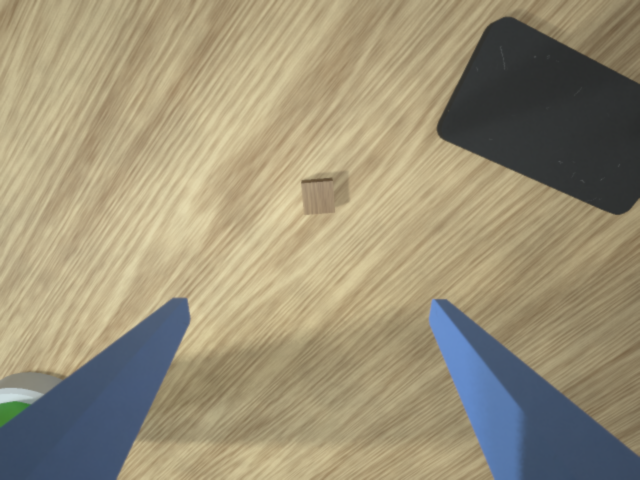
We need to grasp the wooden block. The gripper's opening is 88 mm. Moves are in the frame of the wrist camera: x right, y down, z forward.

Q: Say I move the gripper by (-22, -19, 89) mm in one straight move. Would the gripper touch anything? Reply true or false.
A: false

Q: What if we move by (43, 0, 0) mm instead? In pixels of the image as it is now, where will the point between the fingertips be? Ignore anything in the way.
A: (429, 308)

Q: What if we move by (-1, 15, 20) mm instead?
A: (308, 335)

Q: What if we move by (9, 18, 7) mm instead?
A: (334, 351)

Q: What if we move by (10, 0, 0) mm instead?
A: (337, 308)
